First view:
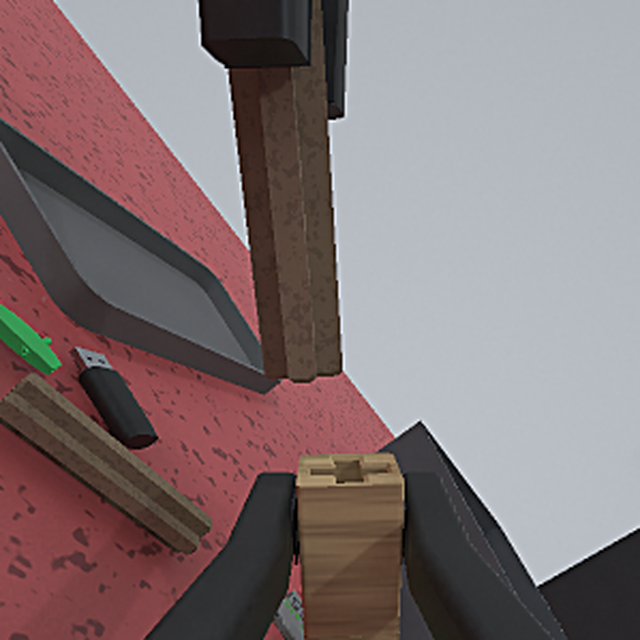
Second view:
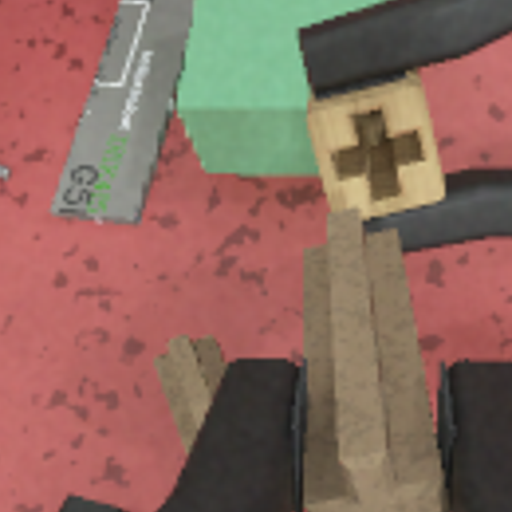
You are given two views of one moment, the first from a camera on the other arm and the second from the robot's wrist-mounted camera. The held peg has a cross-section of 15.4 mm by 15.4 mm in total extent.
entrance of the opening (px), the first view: [348, 468]
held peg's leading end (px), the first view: [304, 376]
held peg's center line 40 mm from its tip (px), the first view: [283, 136]
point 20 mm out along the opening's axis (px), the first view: [347, 367]
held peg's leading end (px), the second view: [352, 250]
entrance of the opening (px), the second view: [377, 158]
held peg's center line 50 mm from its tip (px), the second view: [370, 430]
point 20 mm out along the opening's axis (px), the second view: [381, 198]
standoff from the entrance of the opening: 17 mm
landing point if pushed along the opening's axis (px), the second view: [352, 211]
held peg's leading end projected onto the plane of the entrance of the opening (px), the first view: [308, 459]

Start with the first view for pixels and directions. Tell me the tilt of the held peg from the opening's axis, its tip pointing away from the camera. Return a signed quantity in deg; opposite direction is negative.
+1

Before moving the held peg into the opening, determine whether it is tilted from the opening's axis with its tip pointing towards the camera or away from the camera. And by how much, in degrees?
away, 1°

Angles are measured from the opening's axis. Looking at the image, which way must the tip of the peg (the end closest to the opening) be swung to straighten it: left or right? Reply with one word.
left

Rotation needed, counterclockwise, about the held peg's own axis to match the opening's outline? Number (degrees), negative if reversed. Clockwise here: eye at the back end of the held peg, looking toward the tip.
+1

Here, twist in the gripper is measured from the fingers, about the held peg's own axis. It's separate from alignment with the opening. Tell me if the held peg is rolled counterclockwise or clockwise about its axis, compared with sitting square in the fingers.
counterclockwise

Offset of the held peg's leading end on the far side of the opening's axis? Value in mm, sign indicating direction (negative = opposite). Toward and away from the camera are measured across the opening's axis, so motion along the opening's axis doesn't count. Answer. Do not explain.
+7

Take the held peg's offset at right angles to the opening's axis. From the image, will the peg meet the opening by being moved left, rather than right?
No
